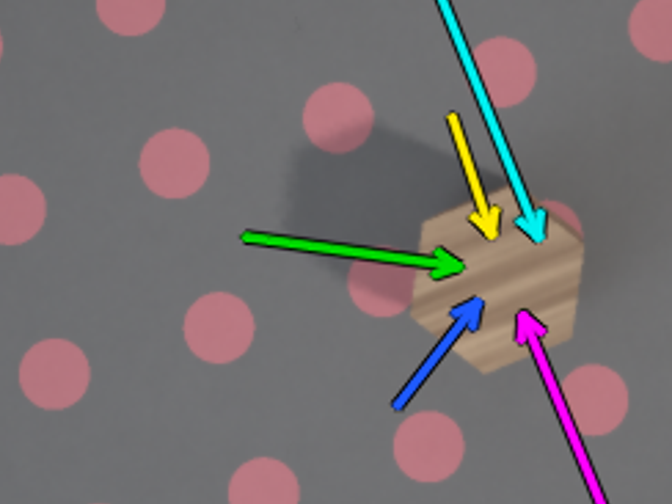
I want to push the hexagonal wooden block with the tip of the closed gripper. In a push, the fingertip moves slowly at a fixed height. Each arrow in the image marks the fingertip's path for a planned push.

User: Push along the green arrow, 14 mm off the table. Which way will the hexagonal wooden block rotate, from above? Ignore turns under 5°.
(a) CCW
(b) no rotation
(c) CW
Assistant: b

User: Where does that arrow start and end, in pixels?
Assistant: From (246, 237) to (458, 266)
